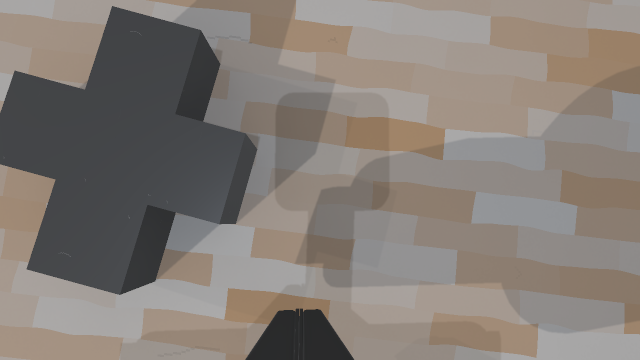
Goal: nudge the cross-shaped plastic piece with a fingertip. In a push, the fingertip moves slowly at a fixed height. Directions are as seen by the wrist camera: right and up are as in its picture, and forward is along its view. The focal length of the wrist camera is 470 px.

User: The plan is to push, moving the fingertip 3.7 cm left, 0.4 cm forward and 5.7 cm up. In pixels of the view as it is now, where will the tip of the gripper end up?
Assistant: [168, 117]

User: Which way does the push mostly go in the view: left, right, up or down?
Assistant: up

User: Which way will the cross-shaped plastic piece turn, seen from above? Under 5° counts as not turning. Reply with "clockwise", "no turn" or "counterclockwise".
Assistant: counterclockwise

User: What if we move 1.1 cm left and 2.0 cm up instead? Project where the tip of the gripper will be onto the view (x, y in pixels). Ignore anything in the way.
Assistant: [258, 247]
